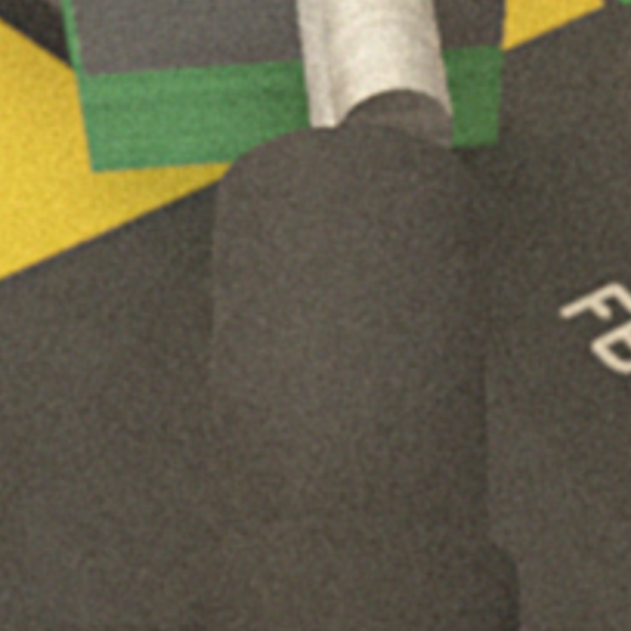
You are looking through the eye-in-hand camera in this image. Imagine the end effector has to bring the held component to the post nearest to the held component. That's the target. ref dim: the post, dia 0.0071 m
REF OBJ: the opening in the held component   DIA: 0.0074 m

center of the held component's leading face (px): (347, 199)
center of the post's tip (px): (394, 136)
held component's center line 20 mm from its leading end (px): (349, 522)
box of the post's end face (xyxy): [336, 88, 452, 182]
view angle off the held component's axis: 58.2 degrees
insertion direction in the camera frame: [-0.08, -0.85, 0.52]
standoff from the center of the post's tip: 0.68 cm
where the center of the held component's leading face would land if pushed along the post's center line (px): (338, 120)

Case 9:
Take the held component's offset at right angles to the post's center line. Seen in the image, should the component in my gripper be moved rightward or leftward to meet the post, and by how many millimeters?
Rightward, 3.2 mm

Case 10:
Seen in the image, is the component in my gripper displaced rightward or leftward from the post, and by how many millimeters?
Leftward, 3.2 mm

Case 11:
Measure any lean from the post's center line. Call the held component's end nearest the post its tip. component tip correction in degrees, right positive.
-6.4

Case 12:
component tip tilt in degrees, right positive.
6.4

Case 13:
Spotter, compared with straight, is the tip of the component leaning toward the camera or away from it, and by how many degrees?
Toward the camera, 15.5°

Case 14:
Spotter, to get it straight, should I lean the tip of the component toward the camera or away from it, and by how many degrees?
Away from the camera, 15.5°

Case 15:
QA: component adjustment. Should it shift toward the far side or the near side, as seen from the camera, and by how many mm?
Far side, 1.9 mm

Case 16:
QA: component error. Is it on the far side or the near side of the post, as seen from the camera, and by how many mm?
Near side, 1.9 mm
